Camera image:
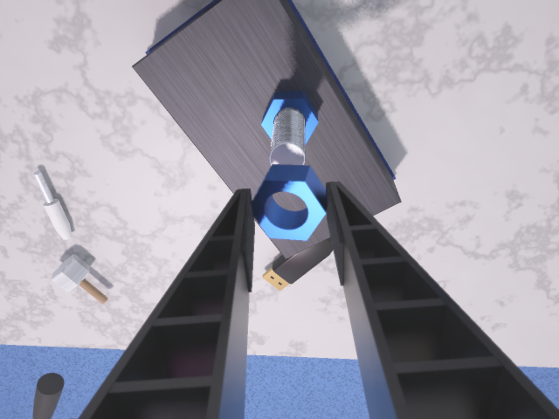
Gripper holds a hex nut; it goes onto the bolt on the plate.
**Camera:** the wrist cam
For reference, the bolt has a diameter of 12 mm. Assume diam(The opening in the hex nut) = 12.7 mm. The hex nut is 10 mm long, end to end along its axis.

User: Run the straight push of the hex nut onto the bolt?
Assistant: No. Swing the hex nut's rear end 9 deg to the right, pivoting on its leading end. Move the hex nut 2 mm to the left and 4 mm toward the viewer. Then push it straight on.
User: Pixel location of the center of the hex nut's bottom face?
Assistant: (292, 193)
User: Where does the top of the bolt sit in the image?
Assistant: (287, 159)
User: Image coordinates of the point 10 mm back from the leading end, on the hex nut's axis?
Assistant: (286, 210)
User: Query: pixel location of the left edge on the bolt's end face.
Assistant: (269, 158)
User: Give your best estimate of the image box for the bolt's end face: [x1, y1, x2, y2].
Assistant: [269, 142, 304, 175]
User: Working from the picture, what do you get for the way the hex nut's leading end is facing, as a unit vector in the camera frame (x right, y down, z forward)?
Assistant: [0.20, -0.52, 0.83]
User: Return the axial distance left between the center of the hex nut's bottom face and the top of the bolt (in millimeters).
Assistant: 15 mm
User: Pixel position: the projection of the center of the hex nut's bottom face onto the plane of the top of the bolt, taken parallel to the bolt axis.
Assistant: (293, 170)
